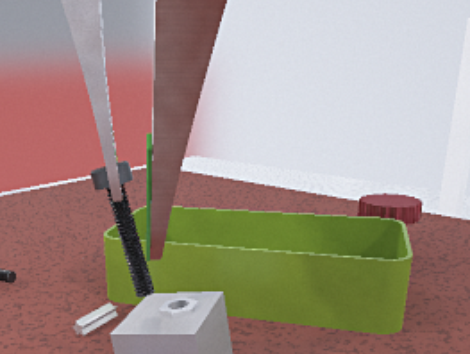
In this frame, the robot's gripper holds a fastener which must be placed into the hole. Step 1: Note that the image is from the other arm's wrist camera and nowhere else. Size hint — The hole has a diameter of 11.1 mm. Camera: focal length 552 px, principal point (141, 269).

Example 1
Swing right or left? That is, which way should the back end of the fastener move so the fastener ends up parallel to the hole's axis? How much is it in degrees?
Right, 5°

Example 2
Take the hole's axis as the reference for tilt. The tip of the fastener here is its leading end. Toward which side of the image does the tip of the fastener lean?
Right

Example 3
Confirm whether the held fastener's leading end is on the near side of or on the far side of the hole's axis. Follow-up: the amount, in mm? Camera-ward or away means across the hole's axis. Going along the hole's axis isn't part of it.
Hard to tell from this view: somewhere between 5.0 mm to the near side and 6.0 mm to the far side. I'd look again from closer, or from another side.

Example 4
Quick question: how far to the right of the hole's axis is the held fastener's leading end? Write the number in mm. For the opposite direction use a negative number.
-15.0
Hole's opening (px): (178, 304)
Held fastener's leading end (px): (145, 293)
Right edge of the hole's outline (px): (188, 302)
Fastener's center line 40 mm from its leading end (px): (123, 217)
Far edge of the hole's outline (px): (177, 300)
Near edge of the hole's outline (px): (179, 308)
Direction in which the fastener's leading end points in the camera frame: [0.27, 0.93, 0.24]
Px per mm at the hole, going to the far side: 0.7
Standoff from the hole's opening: 9.1 mm
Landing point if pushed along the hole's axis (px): (149, 310)
